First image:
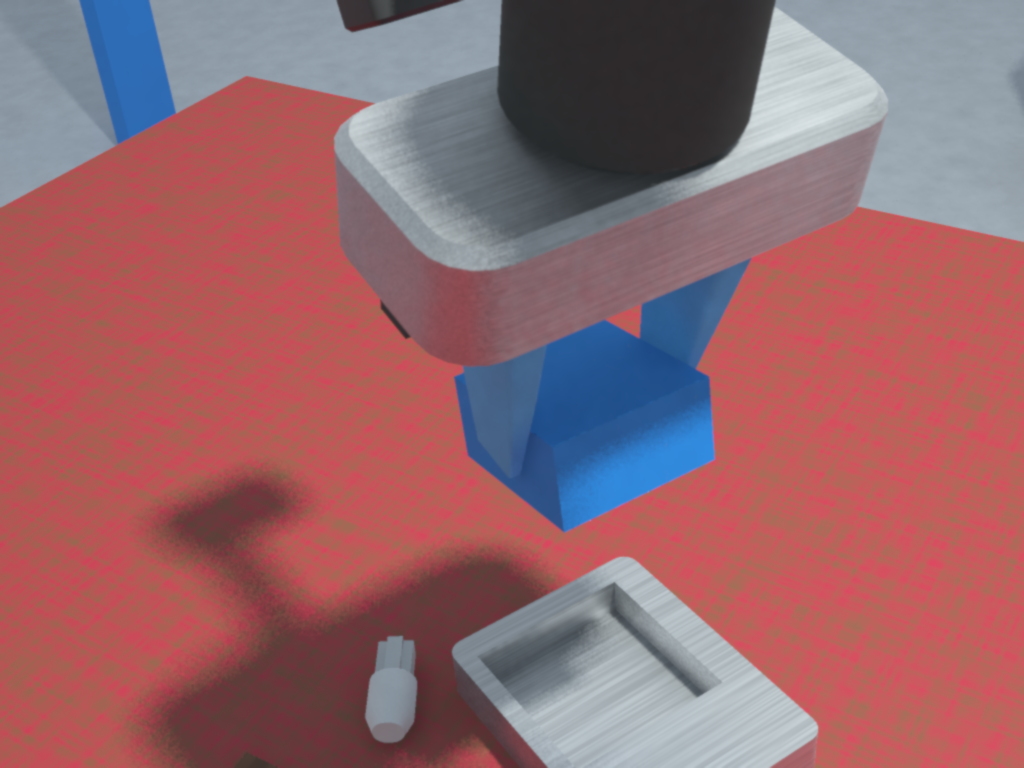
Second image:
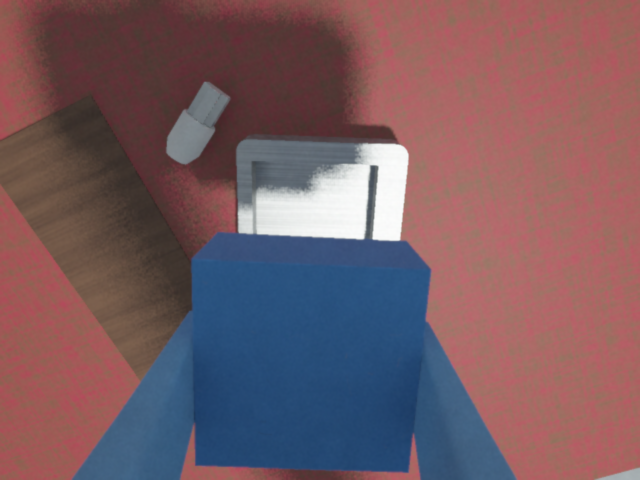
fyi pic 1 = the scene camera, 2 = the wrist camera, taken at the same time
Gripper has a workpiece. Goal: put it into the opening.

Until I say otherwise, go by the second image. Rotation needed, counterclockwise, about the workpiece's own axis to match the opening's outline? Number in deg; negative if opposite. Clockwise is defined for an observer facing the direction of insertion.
+1
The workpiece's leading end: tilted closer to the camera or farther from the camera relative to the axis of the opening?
farther
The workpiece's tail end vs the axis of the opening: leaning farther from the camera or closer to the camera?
closer
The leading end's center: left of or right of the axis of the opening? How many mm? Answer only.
right, 0.1 mm
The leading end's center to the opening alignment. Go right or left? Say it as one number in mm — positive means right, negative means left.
-0.1
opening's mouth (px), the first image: (597, 669)
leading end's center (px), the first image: (588, 458)
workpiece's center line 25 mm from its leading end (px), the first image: (578, 379)
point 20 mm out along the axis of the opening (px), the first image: (595, 624)
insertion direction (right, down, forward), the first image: [0.07, 0.81, 0.58]
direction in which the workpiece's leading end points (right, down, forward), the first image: [0.13, 0.87, 0.48]
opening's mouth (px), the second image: (313, 223)
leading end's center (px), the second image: (308, 323)
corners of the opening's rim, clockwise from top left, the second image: (251, 160), (379, 165), (369, 280), (253, 276)
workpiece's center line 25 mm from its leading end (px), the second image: (307, 370)
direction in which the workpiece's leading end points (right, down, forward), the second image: [-0.01, -0.23, 0.97]
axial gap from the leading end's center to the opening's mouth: 85.1 mm
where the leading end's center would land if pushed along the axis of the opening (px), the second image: (313, 224)
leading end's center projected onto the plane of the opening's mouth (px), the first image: (598, 669)
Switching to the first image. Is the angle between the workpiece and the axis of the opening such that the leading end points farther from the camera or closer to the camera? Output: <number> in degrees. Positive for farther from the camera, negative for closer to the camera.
-6
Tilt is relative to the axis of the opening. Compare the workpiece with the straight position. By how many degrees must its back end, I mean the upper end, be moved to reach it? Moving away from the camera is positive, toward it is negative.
-6°
